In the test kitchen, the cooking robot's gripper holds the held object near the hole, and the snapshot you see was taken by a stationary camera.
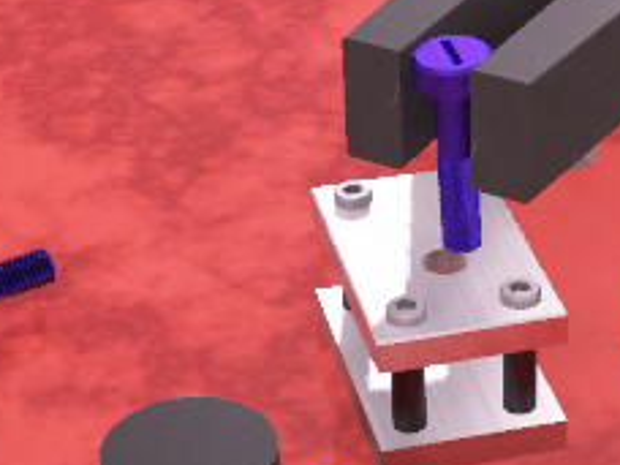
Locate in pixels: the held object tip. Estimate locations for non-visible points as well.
(462, 243)
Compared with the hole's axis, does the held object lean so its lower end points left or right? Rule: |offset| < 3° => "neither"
neither
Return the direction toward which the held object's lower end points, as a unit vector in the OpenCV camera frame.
[0.04, 0.79, 0.61]
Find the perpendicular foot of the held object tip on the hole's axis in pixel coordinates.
(444, 260)
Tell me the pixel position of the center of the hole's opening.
(444, 261)
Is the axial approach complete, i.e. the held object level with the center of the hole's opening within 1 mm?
Yes
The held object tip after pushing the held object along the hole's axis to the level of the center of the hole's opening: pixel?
(462, 245)
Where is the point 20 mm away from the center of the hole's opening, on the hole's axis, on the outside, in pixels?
(442, 139)
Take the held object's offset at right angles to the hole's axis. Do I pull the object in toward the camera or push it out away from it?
Pull it in toward the camera, 4.5 mm.
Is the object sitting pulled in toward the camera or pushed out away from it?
Pushed out away from the camera, 4.5 mm.
